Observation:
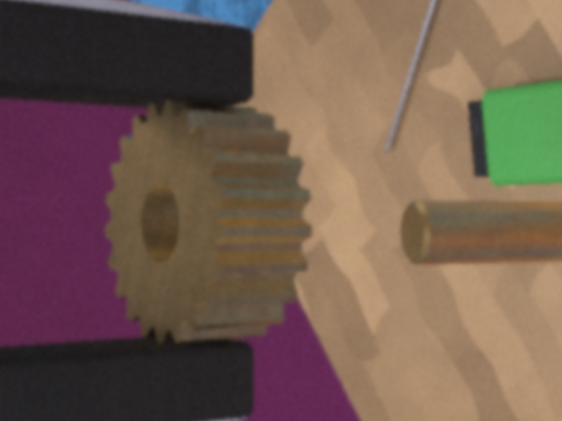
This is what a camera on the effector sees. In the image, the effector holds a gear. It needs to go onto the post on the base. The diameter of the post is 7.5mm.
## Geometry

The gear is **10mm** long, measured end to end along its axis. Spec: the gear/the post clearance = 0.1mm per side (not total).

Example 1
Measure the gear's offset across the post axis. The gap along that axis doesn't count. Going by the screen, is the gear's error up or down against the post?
The error is up on the screen.
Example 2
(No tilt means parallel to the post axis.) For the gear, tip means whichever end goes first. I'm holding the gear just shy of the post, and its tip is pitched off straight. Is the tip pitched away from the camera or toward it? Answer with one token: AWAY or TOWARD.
AWAY
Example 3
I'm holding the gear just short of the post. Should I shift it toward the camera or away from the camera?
I should shift it away from the camera.
